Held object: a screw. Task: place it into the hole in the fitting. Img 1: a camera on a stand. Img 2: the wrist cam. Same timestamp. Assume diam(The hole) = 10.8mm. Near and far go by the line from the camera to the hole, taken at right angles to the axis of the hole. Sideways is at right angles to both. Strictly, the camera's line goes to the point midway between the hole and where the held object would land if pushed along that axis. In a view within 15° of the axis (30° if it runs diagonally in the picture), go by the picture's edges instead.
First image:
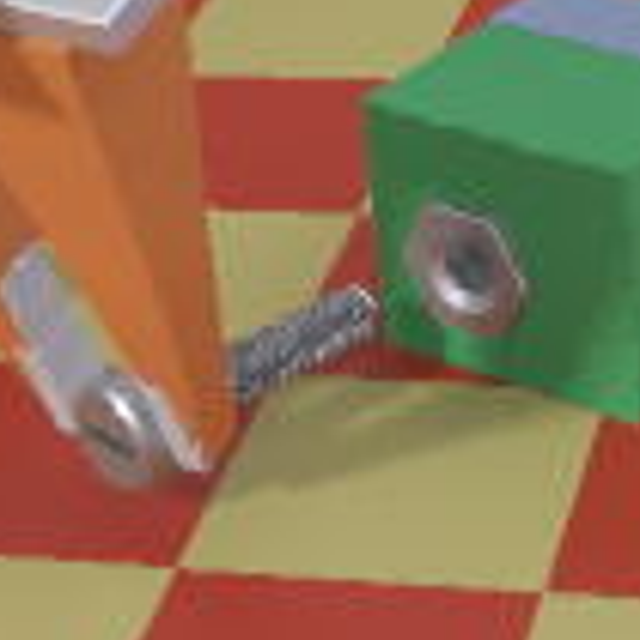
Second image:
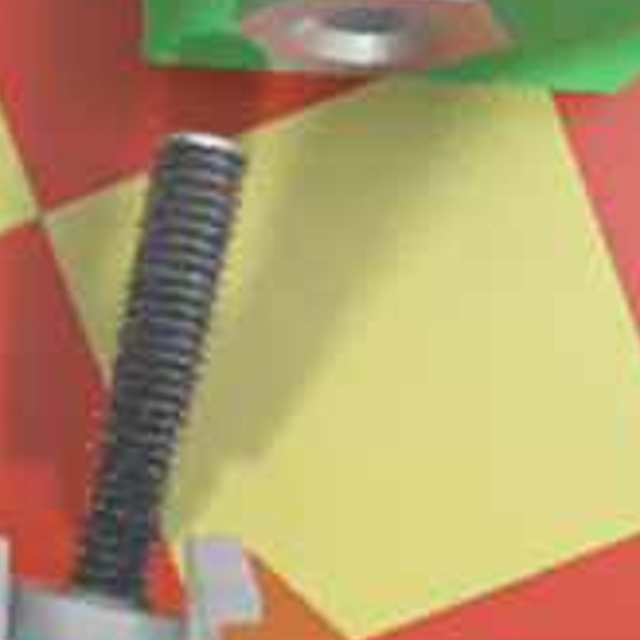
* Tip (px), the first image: (360, 310)
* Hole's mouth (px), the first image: (462, 273)
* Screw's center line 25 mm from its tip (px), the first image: (245, 369)
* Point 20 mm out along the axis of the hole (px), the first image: (385, 327)
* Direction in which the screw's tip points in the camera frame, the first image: [0.72, -0.42, 0.55]
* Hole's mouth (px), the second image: (370, 36)
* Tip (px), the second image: (204, 147)
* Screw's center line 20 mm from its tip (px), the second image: (161, 345)
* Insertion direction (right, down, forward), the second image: [0.07, -1.00, -0.06]
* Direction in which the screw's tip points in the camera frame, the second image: [0.21, -0.98, -0.04]
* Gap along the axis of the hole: 10 mm
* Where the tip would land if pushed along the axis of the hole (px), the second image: (210, 49)
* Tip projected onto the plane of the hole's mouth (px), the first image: (396, 285)
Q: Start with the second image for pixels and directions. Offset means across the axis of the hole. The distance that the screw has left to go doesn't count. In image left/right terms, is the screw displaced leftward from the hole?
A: Yes
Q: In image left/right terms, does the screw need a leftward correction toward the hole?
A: No
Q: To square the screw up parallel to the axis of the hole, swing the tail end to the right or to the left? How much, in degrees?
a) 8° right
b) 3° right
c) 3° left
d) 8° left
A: a
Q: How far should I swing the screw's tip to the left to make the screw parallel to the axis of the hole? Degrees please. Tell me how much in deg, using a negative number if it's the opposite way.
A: 8
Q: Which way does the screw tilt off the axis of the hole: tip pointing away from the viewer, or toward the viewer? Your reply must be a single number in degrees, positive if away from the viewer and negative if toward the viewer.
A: 2
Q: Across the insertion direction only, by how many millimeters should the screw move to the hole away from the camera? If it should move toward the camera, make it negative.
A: -5 mm
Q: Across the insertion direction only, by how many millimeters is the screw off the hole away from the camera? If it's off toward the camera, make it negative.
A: +5 mm
